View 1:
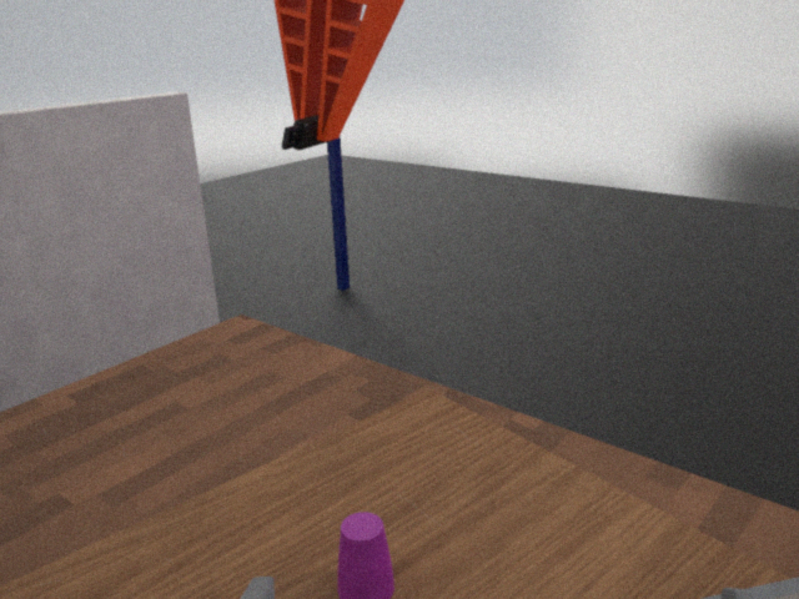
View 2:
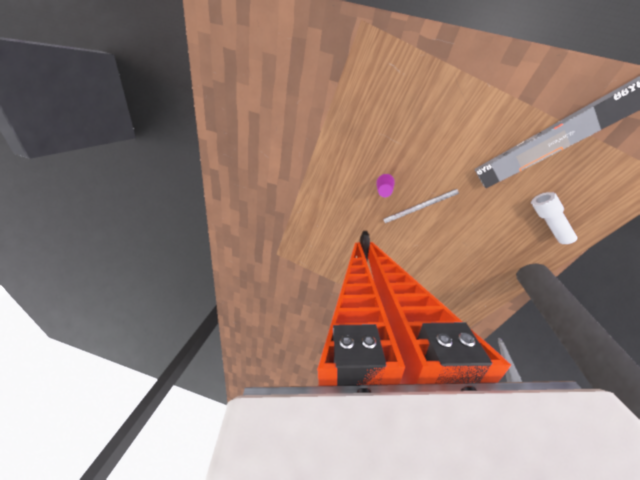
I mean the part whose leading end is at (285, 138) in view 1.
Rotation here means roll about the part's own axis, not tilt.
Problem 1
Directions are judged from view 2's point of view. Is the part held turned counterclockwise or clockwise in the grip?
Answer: Counterclockwise
